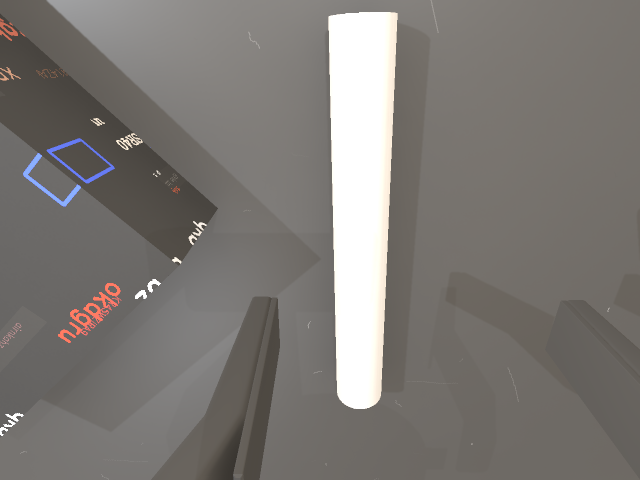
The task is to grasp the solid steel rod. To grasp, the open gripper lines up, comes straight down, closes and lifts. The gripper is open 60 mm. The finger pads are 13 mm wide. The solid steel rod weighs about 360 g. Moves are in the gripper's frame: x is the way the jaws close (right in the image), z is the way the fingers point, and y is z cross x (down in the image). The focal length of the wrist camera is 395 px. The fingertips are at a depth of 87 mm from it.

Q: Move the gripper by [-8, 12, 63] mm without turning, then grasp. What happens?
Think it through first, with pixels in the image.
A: Open fingertips: [276, 244] and [435, 245]
Their height above the table: 8 mm
Way in: clear.
The fingers overlap it by 12 mm from their tips.
Width at the pads: 20 mm
Once gripped, the pads press on it head-on.
Weight: about 360 g
Center of mass: [360, 244], 1 mm horizontally from the middle of where it's gripped
The pads can hold that.
Answer: It's held firmly, and lifts cleanly.
